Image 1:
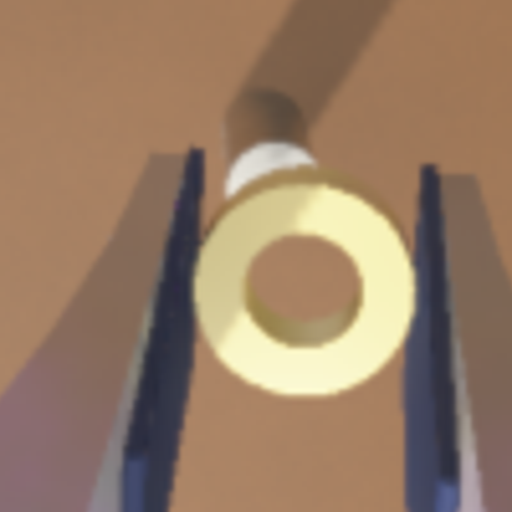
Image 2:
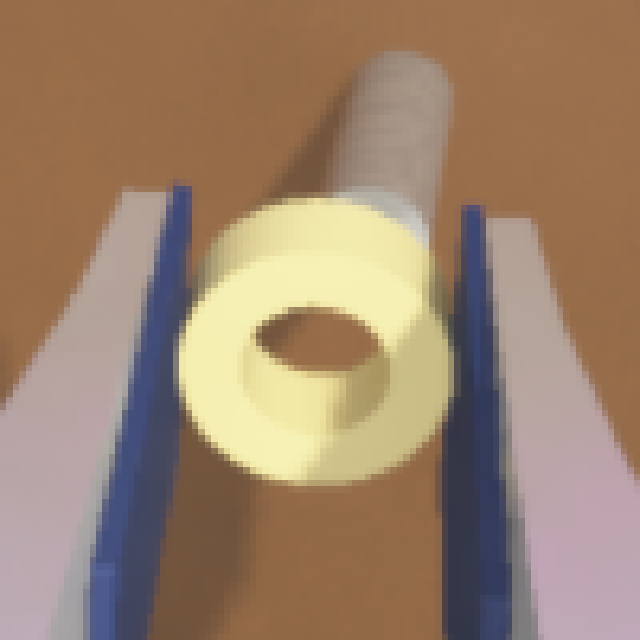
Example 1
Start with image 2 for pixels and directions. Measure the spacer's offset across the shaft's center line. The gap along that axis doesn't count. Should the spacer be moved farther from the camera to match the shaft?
Yes

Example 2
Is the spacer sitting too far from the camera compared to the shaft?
No

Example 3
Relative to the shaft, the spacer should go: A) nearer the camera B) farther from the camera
B

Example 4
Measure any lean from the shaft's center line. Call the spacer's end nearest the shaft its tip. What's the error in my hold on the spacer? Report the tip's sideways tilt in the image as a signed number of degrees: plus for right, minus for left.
-5°

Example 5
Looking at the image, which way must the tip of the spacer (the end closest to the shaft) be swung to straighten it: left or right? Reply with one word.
right

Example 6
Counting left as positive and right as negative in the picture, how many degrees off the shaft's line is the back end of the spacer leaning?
-5°

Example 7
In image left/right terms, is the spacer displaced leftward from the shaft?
Yes

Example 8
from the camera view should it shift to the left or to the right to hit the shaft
to the right

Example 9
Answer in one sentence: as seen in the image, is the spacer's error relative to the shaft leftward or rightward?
Its error is leftward.
